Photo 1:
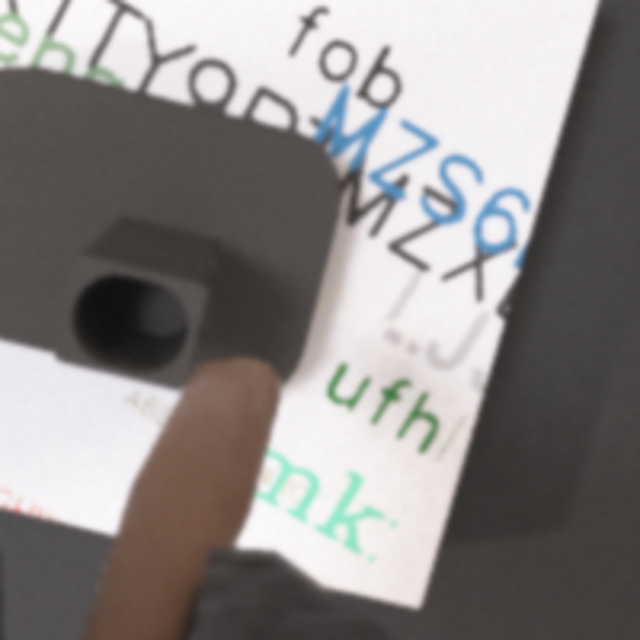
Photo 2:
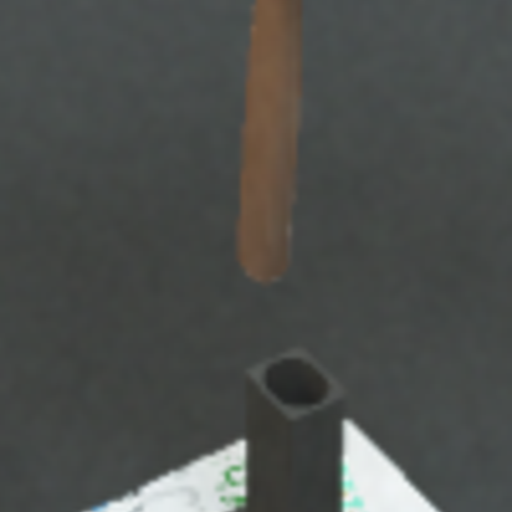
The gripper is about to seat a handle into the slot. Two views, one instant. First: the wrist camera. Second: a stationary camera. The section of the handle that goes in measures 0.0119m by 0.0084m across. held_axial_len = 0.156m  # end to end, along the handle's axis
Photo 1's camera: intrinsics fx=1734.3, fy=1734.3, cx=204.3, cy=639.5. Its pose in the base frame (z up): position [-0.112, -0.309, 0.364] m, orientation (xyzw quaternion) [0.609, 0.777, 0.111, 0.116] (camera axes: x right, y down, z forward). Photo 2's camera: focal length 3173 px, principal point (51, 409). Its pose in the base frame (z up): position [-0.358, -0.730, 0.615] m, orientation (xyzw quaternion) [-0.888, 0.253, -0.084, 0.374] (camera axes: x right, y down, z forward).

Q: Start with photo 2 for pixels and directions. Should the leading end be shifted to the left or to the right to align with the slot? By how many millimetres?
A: 7.7 mm right
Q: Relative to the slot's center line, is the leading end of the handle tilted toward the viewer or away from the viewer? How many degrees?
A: 1 degree away
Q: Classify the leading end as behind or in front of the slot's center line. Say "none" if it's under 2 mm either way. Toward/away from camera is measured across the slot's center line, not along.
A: Behind
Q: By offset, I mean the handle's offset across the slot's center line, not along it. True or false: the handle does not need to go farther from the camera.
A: True
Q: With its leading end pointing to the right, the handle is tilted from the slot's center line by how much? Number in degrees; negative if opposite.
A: -2
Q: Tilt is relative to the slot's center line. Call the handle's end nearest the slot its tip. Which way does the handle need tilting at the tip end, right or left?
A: Right
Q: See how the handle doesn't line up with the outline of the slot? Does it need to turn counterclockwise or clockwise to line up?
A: clockwise
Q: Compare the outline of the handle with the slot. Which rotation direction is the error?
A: Counterclockwise
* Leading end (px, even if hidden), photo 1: (236, 387)
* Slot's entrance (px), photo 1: (130, 324)
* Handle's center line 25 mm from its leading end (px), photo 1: (220, 427)
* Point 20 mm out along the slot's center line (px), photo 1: (116, 346)
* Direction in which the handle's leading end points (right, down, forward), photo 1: [0.09, -0.32, 0.94]
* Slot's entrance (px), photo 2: (296, 382)
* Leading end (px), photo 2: (262, 273)
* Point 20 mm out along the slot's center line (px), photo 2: (297, 316)
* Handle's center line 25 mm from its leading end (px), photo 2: (267, 188)
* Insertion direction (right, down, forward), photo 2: [0.04, 0.71, 0.71]
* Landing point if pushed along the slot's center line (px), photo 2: (261, 338)
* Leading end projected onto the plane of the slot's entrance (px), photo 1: (240, 362)
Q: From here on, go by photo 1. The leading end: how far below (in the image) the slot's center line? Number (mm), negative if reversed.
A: 5.1
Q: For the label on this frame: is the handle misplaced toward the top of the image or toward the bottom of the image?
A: Bottom
